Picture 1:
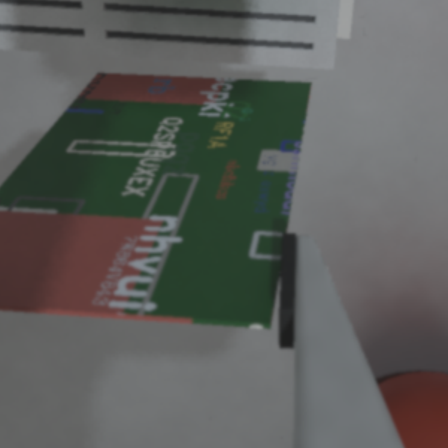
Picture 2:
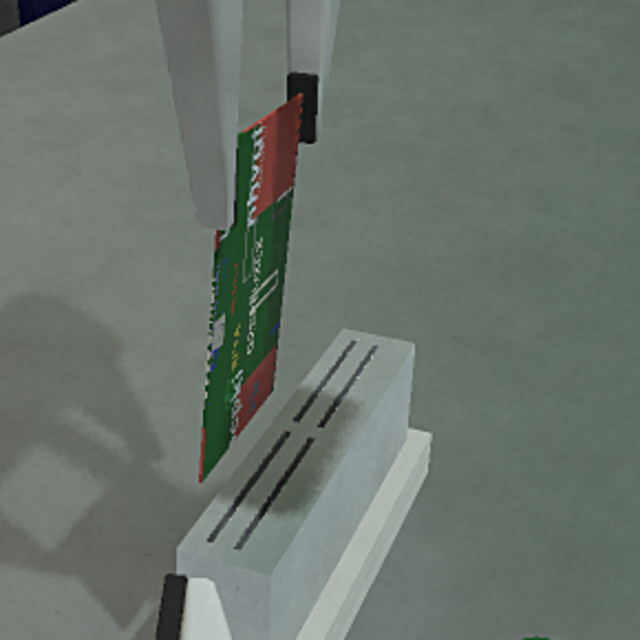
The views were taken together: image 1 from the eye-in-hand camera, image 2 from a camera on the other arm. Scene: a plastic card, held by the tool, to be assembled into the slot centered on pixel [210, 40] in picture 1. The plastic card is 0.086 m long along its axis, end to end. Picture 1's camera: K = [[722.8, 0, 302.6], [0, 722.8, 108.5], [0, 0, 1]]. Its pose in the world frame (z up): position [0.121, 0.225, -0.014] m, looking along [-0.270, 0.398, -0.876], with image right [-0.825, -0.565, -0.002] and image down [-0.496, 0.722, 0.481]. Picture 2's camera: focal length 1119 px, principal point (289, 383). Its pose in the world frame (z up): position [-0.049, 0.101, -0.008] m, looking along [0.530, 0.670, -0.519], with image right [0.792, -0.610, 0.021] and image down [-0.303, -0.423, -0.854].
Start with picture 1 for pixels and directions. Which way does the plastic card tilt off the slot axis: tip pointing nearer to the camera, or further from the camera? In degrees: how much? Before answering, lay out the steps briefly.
Tip at (204, 78)
50 mm back along its center line: (150, 183)
If it were straight, that would be at (171, 195)
The difference has a component of 6.1 px nearer to the camera
At about 4.3 px/mm, that's 6.1 / 4.3 = 1.4 mm
Its rear end leans asin(1.4 / 50) = 2° that way, so its tip points further from the camera
Answer: 2° further
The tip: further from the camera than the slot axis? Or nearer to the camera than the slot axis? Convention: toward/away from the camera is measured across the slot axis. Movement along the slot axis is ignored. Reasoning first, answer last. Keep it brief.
Picture 1: tip at (204, 78), slot at (210, 40)
Picture 2: tip at (238, 433), slot at (251, 482)
Let g be the gap along the axis, d the offset away from picture 1's camera, and s the offset to the right in picture 1
s ≈ 1.2 mm
In picture 1 it looks 9.5 mm out along the axis: 0.41 g + 0.91 d - 0.01 s = 9.5
In picture 2 it looks 13.0 mm out along the axis: 0.81 g + 0.36 d - 0.47 s = 13.0
Solving: g = 15.1 mm, d = 3.6 mm
Answer: Further
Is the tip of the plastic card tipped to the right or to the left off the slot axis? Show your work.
Tip at (204, 78)
50 mm back along its center line: (150, 183)
If it were straight, that would be at (171, 195)
The difference has a component of 23.8 px to the left
At about 5.36 px/mm, that's 23.8 / 5.36 = 4.4 mm
Its rear end leans asin(4.4 / 50) = 5° that way, so its tip points to the right
Answer: Right
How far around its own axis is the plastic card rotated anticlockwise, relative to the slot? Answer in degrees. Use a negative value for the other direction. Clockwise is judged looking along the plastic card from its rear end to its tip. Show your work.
Across its tip, its midline runs from (103, 74) to (306, 83)
Matched to the slot, that would run from (103, 69) to (305, 88)
So it's rolled about 3° anticlockwise
Answer: 3
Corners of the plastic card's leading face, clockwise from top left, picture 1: (103, 72), (306, 81), (306, 84), (104, 75)
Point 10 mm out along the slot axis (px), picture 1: (205, 56)
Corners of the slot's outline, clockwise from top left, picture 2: (284, 431), (290, 433), (213, 540), (206, 538)
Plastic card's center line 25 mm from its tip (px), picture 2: (245, 350)
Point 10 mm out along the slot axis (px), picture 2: (251, 452)
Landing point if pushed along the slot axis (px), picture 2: (238, 479)
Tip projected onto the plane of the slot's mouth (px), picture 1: (211, 53)
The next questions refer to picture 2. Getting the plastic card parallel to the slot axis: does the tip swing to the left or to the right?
Right
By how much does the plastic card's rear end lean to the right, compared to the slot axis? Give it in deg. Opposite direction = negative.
4
